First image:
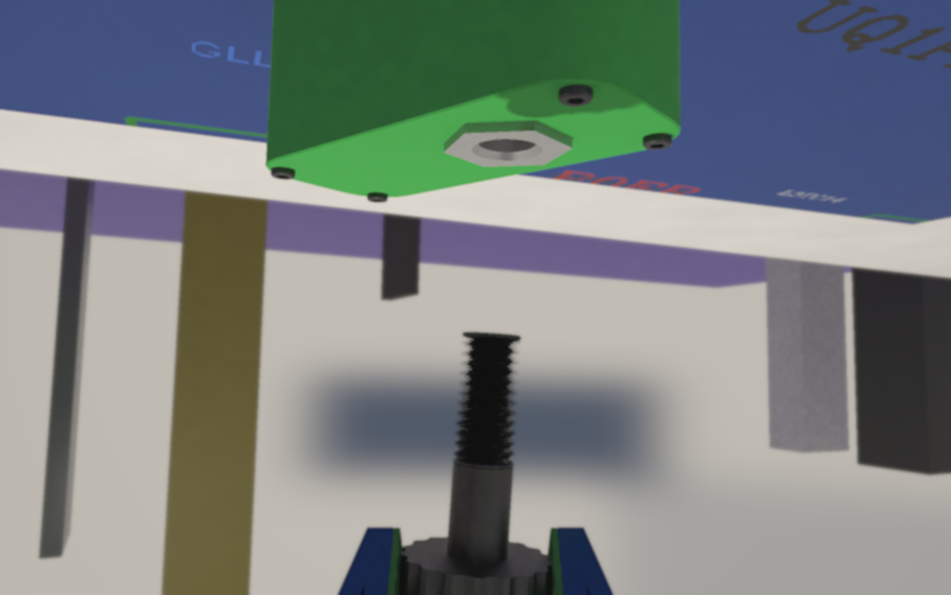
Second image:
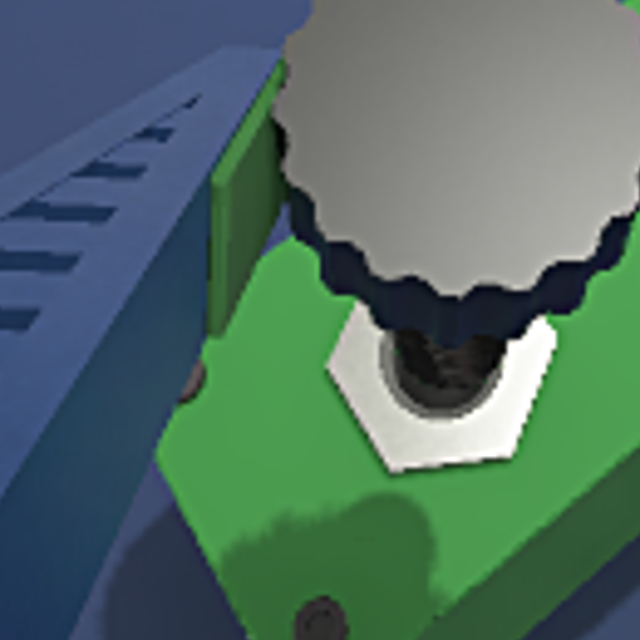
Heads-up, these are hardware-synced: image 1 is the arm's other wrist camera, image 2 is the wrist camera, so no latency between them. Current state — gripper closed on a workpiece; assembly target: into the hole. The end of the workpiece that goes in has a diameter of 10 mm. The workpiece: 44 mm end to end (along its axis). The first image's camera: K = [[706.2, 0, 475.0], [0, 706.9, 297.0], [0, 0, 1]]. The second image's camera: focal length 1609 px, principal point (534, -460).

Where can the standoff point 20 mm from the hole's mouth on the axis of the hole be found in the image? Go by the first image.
(505, 262)
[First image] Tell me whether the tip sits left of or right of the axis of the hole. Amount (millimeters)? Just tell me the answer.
2 mm left
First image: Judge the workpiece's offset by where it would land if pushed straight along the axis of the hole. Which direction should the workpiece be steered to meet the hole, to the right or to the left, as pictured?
It should be steered to the right.
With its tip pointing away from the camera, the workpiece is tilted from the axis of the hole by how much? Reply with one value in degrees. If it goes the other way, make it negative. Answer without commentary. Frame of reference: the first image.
0
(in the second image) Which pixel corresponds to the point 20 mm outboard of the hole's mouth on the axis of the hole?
(436, 280)
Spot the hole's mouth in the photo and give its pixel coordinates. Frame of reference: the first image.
(507, 150)
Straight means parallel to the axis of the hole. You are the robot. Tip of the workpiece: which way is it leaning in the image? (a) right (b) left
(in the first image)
a
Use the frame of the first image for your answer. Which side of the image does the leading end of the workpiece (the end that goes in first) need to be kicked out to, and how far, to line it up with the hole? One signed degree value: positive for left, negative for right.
3°
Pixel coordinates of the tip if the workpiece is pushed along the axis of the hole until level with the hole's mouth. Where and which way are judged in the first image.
(495, 135)
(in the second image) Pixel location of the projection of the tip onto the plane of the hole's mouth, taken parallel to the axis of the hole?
(458, 442)
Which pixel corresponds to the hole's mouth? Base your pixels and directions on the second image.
(442, 351)
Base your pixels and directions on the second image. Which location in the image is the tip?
(450, 328)
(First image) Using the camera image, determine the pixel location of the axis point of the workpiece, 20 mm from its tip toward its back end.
(483, 459)
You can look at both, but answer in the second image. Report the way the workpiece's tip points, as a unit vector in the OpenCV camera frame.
[-0.06, 0.69, 0.72]
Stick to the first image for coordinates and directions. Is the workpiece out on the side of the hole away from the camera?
No
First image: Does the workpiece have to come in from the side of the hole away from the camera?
No
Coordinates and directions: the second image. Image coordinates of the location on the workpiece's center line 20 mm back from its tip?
(458, 237)
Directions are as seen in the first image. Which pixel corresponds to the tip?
(491, 333)
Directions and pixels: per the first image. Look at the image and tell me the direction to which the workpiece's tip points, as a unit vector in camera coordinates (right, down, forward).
[0.07, -0.99, 0.09]
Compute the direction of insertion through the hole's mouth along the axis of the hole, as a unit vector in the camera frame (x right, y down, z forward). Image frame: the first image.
[0.02, -1.00, 0.09]
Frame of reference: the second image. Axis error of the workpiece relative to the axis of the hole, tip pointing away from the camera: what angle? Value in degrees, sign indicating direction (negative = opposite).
0
